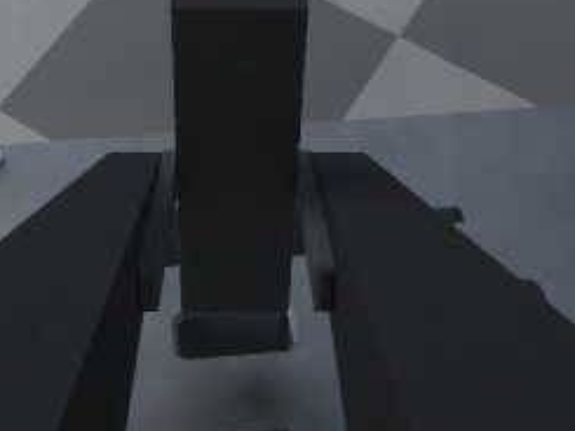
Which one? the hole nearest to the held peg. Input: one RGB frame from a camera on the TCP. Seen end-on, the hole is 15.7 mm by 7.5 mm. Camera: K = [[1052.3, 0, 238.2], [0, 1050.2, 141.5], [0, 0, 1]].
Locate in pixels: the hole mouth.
(234, 330)
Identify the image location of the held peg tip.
(235, 295)
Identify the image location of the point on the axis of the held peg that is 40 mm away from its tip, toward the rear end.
(238, 45)
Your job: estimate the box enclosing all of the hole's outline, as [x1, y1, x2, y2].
[176, 305, 295, 356]
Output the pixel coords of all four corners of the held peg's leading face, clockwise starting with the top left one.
(182, 279), (287, 280), (289, 313), (180, 312)
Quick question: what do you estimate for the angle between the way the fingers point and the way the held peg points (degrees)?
67°
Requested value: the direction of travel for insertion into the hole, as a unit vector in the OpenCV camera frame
[0.01, 0.78, 0.63]
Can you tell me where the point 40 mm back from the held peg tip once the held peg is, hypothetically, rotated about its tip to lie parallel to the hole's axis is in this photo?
(231, 40)
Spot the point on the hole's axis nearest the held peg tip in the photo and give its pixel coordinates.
(234, 283)
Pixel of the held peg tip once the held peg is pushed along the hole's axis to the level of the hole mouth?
(235, 342)
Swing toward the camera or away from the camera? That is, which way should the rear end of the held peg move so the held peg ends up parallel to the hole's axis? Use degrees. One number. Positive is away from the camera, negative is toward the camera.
+1
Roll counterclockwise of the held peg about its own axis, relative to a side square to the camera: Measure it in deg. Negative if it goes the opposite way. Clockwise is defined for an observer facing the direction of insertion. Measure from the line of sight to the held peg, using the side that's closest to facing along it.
0
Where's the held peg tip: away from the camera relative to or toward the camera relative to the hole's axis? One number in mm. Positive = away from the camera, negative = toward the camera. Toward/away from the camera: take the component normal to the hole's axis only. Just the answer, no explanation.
-2.2
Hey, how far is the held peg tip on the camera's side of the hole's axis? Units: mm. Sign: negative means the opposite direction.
+2.2
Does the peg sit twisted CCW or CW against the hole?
It sits twisted 6° CW.
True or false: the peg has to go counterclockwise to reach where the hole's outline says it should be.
True.
